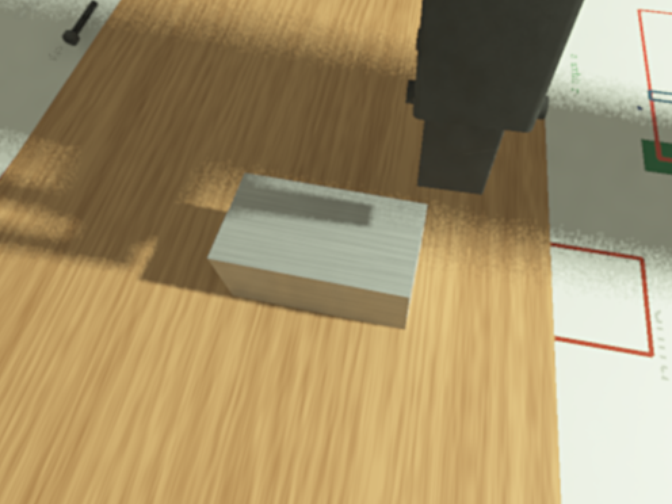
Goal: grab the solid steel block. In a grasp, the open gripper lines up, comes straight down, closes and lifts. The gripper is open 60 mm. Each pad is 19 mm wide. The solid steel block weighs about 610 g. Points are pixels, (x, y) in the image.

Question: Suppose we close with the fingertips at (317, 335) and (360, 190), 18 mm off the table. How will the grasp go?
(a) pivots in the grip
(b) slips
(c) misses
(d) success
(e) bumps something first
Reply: d
